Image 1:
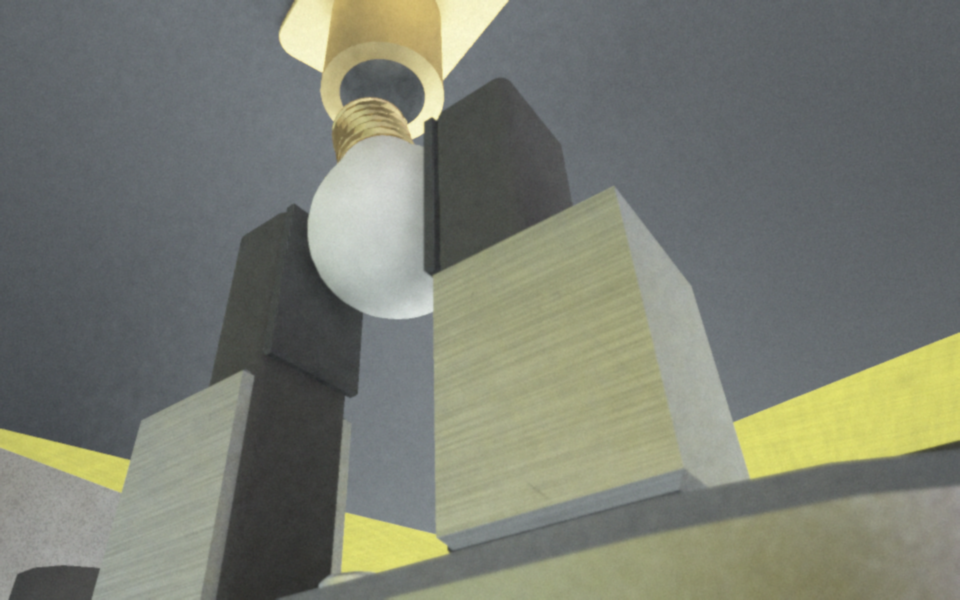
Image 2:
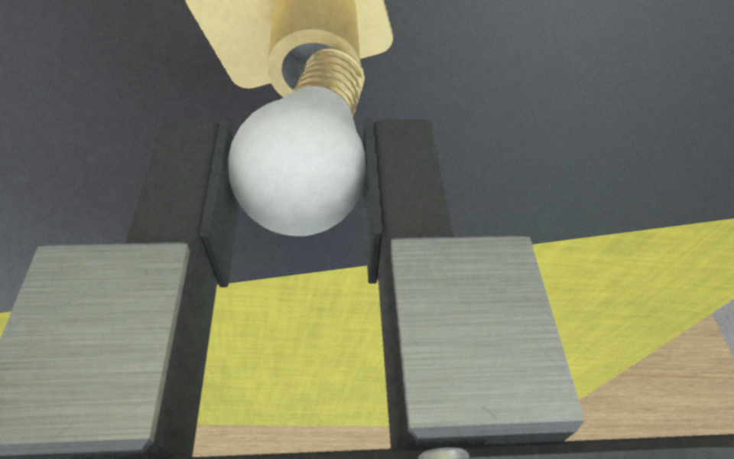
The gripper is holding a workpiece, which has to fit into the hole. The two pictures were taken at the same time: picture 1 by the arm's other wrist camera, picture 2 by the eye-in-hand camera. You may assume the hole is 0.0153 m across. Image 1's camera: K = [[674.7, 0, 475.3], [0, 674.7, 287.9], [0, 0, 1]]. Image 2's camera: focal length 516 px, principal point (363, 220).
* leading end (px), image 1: (369, 130)
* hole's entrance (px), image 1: (382, 96)
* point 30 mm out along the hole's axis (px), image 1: (375, 218)
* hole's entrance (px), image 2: (314, 71)
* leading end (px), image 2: (335, 73)
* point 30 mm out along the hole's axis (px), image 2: (313, 164)
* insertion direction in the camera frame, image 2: [-0.05, -0.79, 0.61]
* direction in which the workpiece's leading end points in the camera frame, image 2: [0.21, -0.77, 0.60]
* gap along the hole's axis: 3.7 mm
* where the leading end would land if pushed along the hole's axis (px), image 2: (335, 63)
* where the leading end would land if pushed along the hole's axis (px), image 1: (370, 117)
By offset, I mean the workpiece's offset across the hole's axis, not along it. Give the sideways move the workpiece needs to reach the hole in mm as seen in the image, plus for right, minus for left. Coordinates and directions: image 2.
-4.9 mm
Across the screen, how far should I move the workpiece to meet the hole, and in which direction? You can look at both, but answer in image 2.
4.9 mm to the left
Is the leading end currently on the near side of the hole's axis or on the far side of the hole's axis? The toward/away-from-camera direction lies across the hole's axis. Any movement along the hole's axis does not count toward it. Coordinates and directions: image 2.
near side
